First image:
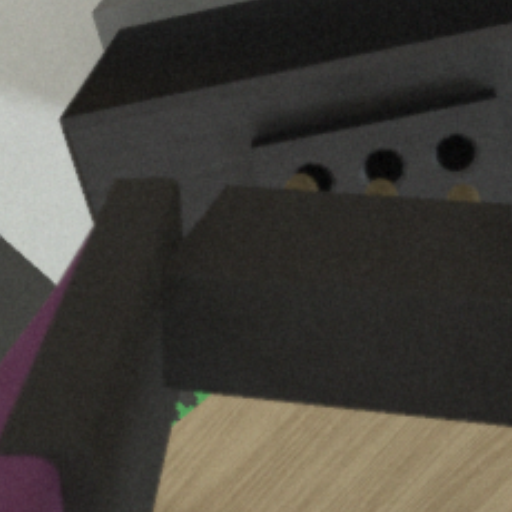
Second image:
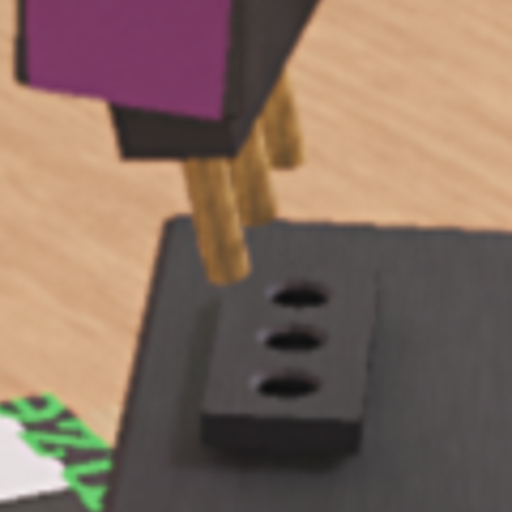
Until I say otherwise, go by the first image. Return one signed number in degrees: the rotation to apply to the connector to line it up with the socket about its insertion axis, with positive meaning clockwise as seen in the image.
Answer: -12
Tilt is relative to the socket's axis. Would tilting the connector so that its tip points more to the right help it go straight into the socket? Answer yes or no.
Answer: no
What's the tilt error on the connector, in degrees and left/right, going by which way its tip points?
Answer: 8° right
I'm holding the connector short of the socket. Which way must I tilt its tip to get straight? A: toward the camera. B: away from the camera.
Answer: A
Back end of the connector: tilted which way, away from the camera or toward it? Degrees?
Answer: Toward the camera, 11°
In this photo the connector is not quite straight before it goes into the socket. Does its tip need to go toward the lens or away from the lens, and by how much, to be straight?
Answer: Toward the lens, 11°
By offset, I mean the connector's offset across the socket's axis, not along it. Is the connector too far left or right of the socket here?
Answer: left
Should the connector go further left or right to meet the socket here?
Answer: right
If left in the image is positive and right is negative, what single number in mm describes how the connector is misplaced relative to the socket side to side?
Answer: +0.7 mm
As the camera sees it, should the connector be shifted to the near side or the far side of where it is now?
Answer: the far side
